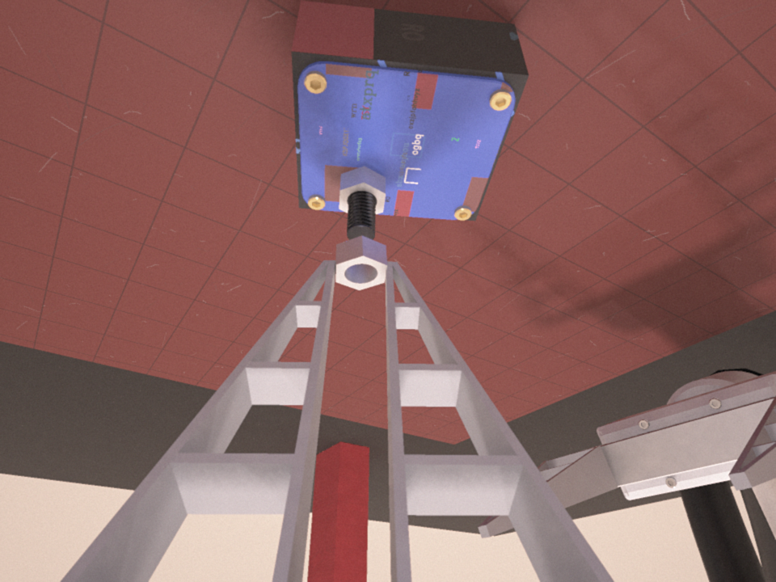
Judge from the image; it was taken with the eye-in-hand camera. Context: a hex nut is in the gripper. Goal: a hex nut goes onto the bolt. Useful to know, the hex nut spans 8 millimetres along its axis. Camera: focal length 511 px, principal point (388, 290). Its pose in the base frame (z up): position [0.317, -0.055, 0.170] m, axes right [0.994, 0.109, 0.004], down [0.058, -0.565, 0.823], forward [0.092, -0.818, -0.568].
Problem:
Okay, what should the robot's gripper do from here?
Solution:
Tilt the hex nut's rear end 3° left, pivoting on its leading end. Then slide it straight on.
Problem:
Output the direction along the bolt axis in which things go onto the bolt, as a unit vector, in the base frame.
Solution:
[0.00, 0.00, -1.00]
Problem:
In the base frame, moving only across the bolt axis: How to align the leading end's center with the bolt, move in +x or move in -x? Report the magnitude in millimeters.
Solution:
0.0 mm
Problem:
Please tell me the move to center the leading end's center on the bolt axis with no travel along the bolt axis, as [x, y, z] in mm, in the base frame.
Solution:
[0.0, 0.3, 0.0]
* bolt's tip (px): (360, 235)
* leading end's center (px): (360, 253)
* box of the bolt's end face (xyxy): [346, 226, 375, 244]
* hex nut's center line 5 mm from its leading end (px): (360, 265)
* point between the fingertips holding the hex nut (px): (360, 266)
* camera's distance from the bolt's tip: 17.4 cm
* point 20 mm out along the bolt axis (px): (359, 283)
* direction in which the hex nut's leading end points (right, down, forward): [-0.06, -0.82, 0.56]
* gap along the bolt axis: 7.4 mm
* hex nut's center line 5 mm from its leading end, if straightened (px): (359, 265)
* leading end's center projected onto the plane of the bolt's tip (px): (360, 236)
